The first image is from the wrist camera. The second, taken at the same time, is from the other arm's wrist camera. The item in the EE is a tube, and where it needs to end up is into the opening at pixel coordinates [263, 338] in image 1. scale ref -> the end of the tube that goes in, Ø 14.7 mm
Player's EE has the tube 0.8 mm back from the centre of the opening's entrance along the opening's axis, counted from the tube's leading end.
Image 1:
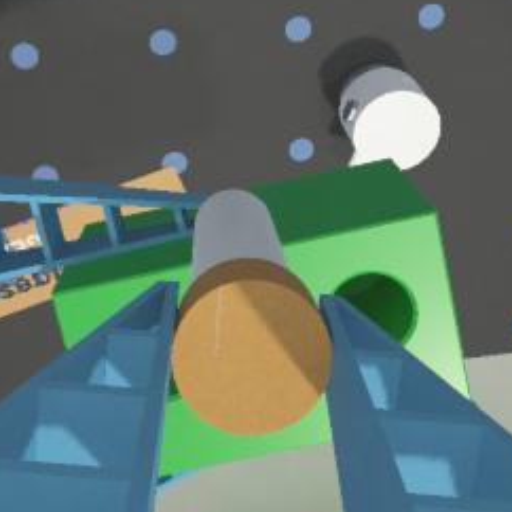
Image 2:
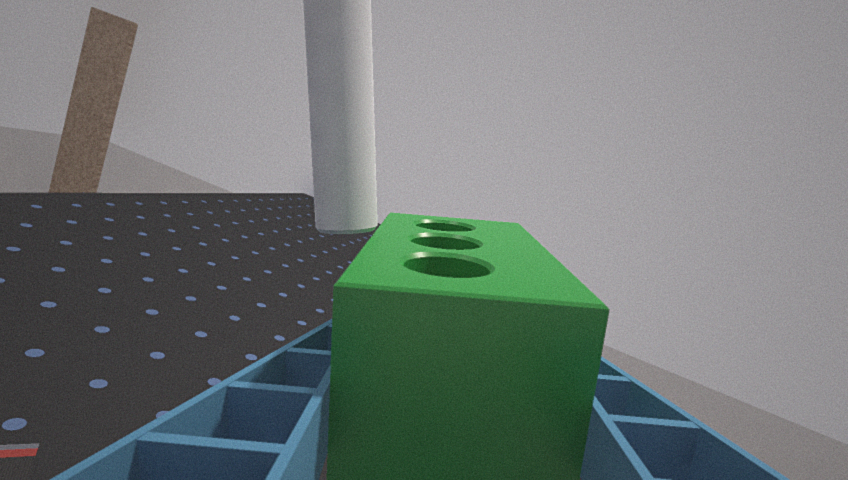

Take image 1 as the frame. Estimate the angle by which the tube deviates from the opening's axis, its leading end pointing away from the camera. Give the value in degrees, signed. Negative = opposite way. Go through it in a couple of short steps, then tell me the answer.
If it were straight, the tube would be seen about 17° from end-on
It's seen about 11° from end-on
Its rear end leans 17 - 11 = 6° closer to the camera, so its leading end points farther from the camera
=> 6

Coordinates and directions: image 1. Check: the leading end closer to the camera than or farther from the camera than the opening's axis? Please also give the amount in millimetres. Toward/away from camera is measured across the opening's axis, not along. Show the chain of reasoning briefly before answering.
Image 1: leading end at (233, 226), opening at (263, 338)
Image 2: leading end at (347, 229), opening at (445, 240)
Let g be the gap along the axis, d the offset away from image 1's camera, and s the offset to the right in image 1
s ≈ -4.0 mm
In image 1 it looks -21.3 mm out along the axis: 0.4 g + 0.92 d + 0.03 s = -21.3
In image 2 it looks 0.4 mm out along the axis: 0.98 g - 0.02 d + 0.2 s = 0.4
Solving: g = 0.7 mm, d = -23.3 mm
=> Closer, 23.3 mm

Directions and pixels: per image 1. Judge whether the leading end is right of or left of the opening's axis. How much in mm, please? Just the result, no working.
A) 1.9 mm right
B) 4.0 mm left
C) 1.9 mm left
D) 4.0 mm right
B

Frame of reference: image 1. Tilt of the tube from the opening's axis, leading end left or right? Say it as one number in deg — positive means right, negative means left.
-1
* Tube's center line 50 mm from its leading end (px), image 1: (243, 297)
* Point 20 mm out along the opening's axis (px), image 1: (268, 384)
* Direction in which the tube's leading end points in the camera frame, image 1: [-0.01, -0.10, 1.00]
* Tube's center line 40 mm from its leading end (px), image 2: (339, 53)
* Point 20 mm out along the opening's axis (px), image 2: (452, 156)
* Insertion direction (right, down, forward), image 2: [-0.08, 0.97, 0.21]
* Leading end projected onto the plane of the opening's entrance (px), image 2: (346, 233)
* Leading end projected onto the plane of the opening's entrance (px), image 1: (233, 225)
